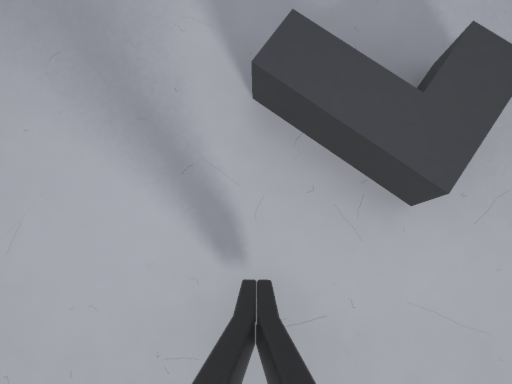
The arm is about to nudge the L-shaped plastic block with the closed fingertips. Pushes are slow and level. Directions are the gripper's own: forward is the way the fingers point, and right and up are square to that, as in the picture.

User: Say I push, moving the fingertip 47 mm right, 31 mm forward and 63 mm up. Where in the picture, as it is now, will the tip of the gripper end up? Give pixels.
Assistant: (373, 123)

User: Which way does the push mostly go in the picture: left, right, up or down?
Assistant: up

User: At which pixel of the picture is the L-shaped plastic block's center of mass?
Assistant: (385, 108)

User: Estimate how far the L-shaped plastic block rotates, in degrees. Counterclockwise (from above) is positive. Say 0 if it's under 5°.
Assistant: 0

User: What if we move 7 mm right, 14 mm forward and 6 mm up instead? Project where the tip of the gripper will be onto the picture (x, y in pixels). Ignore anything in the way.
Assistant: (273, 264)

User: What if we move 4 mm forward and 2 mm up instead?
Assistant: (256, 283)

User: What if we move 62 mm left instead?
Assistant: (96, 290)

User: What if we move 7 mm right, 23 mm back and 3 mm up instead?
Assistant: (277, 325)

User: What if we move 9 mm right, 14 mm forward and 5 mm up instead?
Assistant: (278, 266)
